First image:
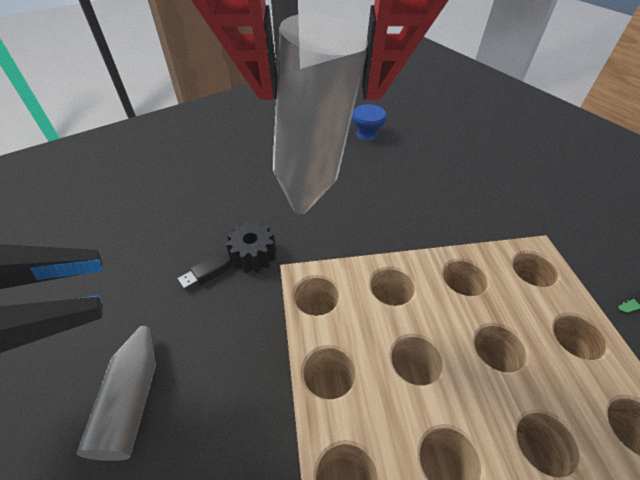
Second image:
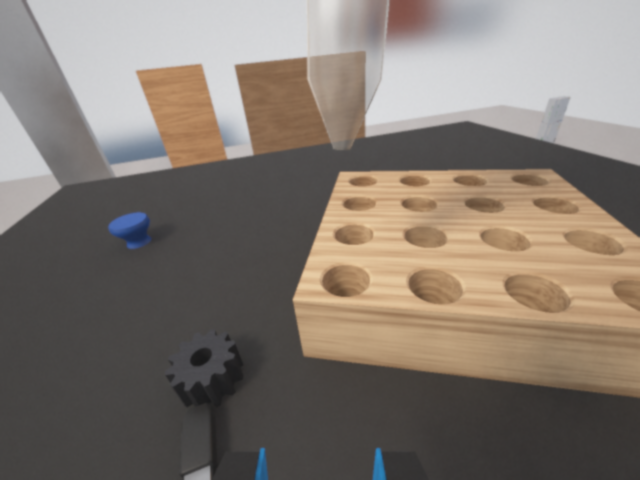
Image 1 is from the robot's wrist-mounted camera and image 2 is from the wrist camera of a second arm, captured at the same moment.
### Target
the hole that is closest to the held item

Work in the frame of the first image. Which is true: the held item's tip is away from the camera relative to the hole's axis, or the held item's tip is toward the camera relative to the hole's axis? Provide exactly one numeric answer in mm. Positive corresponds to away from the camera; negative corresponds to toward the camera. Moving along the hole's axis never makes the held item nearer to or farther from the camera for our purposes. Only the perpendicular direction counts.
-3.0
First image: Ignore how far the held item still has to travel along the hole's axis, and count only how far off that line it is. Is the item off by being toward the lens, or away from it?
Toward the lens, 3.0 mm.
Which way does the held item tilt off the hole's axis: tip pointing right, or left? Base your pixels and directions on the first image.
Left
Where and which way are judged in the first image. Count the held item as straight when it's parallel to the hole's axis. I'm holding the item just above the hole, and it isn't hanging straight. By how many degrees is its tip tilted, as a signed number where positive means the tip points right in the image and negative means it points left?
-7.3°
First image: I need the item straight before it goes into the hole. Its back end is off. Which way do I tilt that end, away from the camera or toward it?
Away from the camera.
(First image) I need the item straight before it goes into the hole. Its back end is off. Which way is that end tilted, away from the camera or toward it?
Toward the camera.
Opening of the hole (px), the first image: [316, 294]
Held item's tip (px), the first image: [300, 208]
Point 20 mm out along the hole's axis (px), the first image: [316, 276]
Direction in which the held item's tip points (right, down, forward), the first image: [-0.14, 0.62, 0.77]
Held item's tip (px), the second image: [341, 148]
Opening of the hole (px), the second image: [345, 278]
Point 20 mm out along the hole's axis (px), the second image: [344, 251]
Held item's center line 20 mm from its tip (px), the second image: [343, 95]
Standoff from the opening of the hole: 80.0 mm
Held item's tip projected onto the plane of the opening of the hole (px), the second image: [347, 287]
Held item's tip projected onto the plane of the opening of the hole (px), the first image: [303, 299]
